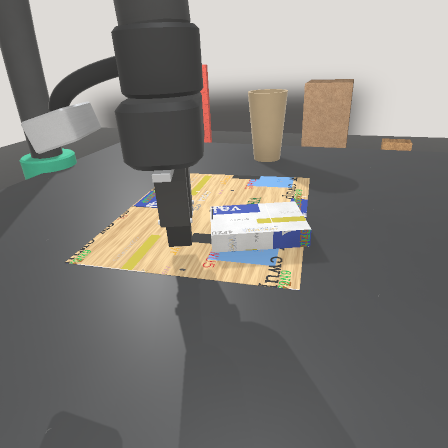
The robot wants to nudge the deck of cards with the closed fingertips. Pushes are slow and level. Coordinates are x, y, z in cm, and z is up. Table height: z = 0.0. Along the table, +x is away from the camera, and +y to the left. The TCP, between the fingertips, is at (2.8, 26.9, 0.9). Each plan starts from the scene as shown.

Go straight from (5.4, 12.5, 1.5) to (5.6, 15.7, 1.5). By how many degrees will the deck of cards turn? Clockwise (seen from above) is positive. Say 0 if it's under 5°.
0

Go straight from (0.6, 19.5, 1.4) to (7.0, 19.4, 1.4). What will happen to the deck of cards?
It slides along with almost no turn.

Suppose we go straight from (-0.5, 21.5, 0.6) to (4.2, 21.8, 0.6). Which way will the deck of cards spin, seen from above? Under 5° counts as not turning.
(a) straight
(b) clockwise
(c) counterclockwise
b

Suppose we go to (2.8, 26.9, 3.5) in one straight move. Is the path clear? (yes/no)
yes

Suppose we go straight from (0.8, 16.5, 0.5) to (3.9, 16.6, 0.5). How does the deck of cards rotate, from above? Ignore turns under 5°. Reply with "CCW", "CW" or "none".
CCW

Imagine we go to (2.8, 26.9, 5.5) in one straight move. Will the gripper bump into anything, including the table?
No.
